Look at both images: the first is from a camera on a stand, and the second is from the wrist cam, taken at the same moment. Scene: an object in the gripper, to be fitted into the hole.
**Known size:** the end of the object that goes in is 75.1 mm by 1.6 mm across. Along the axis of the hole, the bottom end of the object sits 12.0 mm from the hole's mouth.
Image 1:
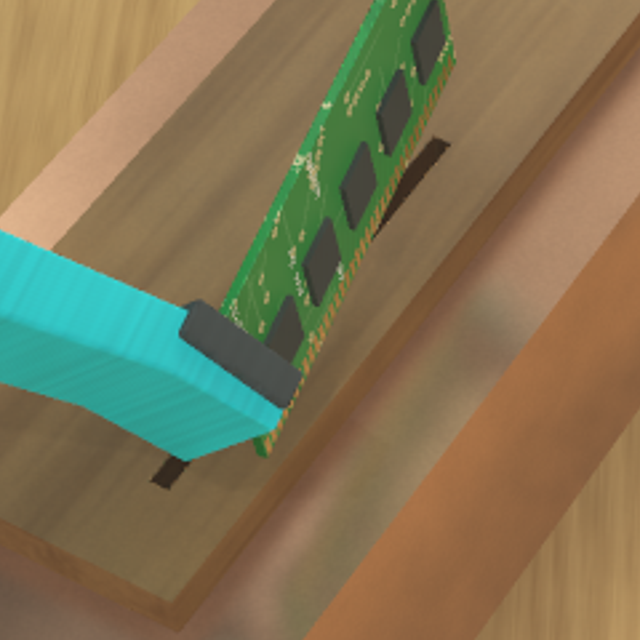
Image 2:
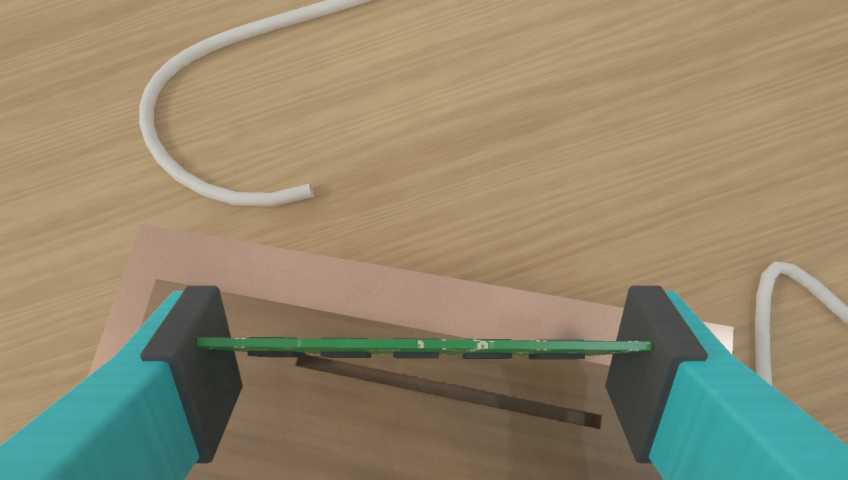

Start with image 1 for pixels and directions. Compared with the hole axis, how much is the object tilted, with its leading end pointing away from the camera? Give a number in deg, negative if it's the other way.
4

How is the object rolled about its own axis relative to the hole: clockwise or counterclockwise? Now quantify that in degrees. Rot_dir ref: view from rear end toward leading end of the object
counterclockwise, 11°

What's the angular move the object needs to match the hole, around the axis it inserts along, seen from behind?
11 degrees clockwise

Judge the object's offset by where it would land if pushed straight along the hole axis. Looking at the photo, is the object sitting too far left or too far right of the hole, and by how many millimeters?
Too far right, 9 mm

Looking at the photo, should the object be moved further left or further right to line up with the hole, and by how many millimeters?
Further left, 9 mm

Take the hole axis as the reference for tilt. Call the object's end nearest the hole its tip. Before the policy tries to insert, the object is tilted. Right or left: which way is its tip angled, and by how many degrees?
Right, 4 degrees

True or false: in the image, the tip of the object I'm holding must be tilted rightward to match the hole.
False

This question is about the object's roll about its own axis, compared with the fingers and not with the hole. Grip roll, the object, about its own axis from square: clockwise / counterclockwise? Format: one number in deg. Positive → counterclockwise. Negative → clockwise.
0
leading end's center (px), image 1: (361, 251)
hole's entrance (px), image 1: (306, 304)
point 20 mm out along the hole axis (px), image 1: (293, 220)
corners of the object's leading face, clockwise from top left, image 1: (443, 68), (452, 70), (272, 450), (262, 447)
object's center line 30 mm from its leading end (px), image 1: (331, 131)
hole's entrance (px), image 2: (442, 389)
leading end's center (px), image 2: (424, 351)
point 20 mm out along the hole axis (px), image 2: (436, 390)
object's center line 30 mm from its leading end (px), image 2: (423, 345)
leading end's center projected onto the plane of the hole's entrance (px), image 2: (428, 354)
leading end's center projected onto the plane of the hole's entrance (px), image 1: (367, 301)

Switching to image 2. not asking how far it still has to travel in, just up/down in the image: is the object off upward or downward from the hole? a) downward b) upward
b
